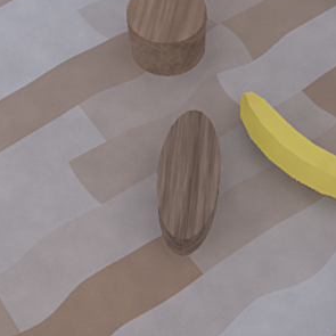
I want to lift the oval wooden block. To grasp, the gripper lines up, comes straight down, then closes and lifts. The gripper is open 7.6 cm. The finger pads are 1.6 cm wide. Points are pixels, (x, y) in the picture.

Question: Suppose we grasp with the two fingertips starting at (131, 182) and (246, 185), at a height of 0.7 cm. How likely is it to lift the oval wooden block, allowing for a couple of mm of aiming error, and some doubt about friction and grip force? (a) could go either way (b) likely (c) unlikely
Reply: b
